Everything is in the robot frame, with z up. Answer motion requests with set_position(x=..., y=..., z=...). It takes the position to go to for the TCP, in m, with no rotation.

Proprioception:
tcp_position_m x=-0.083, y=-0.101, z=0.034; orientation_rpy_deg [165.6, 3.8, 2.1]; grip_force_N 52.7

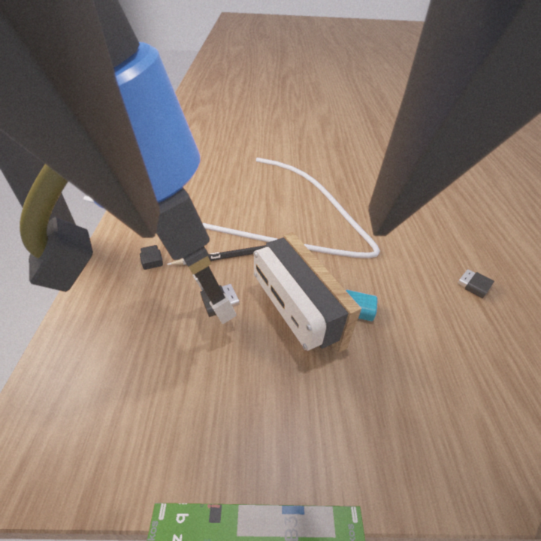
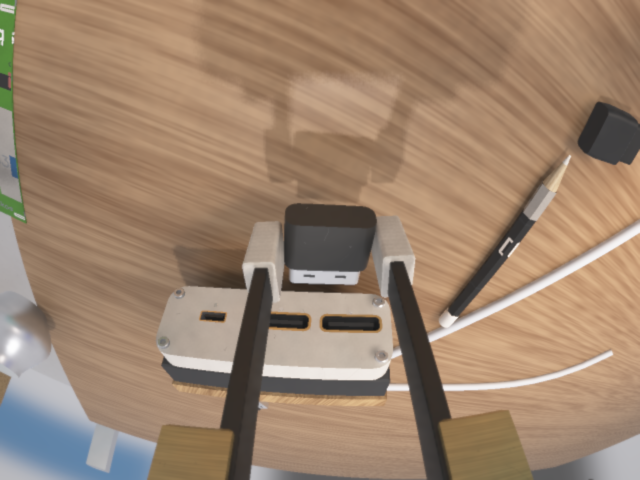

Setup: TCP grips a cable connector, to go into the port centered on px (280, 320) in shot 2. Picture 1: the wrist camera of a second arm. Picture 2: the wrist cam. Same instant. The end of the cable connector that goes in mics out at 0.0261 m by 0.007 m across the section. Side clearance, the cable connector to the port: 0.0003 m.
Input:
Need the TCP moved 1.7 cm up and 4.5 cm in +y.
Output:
set_position(x=-0.083, y=-0.056, z=0.051)

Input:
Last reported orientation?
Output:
[165.6, 3.8, 2.1]
